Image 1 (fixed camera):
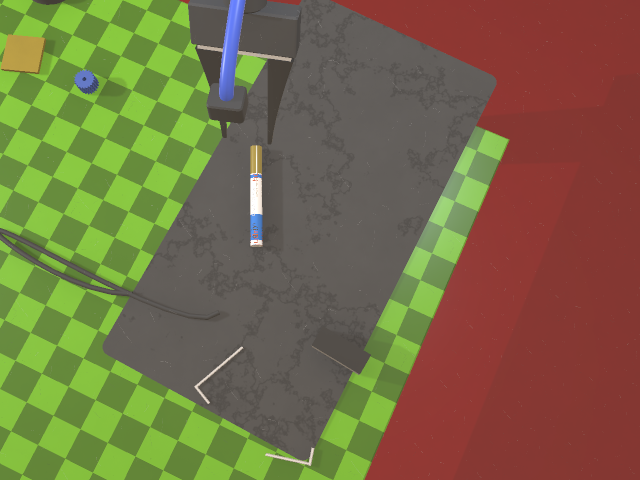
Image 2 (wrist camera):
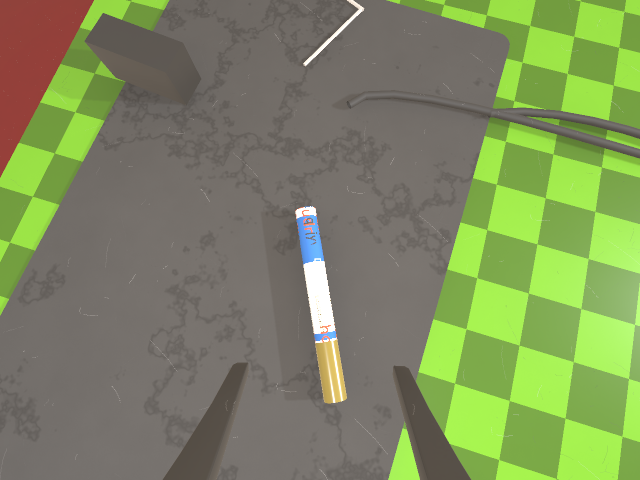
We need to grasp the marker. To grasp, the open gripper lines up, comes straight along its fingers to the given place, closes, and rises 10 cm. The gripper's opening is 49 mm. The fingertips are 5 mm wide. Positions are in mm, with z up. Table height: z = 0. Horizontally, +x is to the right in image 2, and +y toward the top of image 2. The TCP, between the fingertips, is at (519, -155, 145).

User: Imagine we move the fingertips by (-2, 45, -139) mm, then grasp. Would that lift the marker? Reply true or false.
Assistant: true
